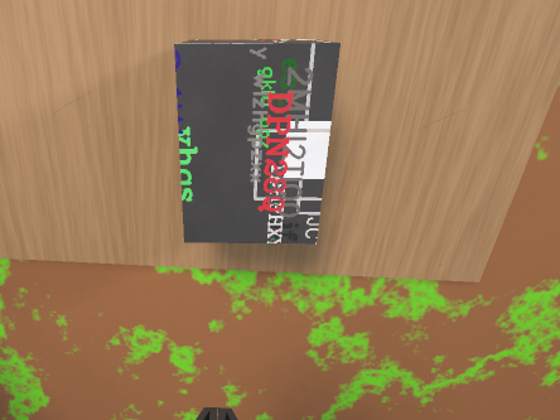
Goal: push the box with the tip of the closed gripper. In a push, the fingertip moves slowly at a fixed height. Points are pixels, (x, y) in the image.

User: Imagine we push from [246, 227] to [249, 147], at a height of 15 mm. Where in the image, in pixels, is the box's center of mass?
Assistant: [250, 137]

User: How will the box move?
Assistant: It slides along with almost no turn.
